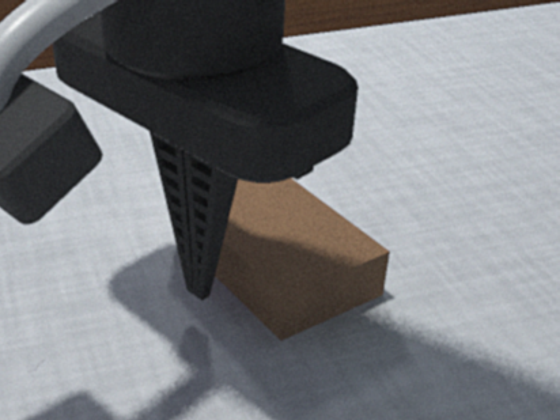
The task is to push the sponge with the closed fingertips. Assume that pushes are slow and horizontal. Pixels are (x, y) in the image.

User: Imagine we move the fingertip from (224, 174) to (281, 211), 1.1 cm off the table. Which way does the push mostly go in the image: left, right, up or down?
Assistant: right

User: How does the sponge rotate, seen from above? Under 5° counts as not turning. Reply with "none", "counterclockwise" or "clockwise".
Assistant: clockwise
